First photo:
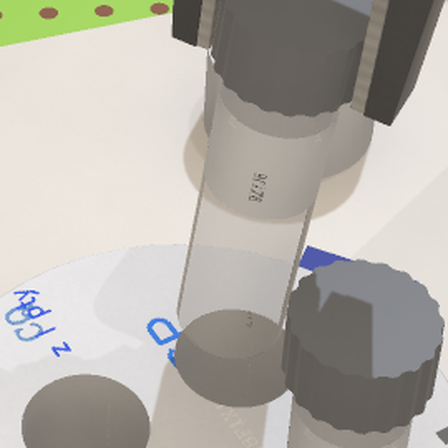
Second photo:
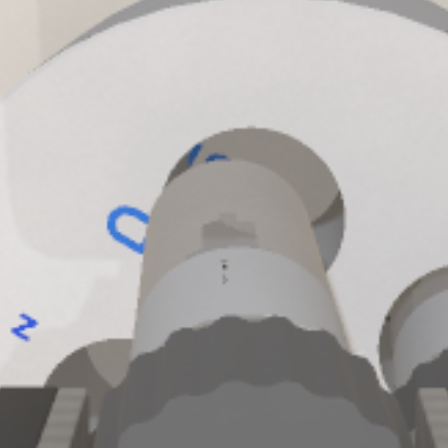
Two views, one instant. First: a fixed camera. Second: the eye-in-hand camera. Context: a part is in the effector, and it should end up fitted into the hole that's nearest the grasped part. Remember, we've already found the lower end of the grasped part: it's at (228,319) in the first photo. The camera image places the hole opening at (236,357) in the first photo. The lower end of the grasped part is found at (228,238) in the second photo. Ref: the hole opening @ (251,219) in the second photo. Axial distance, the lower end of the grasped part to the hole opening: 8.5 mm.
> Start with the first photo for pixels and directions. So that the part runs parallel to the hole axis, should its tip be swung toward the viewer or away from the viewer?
toward

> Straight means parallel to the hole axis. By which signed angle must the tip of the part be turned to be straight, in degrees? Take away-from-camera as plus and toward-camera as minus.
-2°

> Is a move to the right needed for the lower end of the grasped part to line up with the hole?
yes

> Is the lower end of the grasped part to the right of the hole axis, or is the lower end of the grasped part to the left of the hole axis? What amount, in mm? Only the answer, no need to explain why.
left, 1.8 mm

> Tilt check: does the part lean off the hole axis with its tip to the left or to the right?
left

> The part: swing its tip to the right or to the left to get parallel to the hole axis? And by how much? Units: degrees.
right, 5°

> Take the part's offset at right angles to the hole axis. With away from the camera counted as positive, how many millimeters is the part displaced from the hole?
0.8 mm

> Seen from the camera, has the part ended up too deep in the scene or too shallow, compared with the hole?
Too deep
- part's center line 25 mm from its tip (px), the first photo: (251,222)
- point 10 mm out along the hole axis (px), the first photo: (239,318)
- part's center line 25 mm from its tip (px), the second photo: (234,309)
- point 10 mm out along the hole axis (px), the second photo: (245,242)
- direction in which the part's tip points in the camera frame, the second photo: [-0.04, -0.32, 0.95]
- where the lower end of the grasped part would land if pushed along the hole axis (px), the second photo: (234,218)
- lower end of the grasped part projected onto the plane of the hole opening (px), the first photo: (226,352)
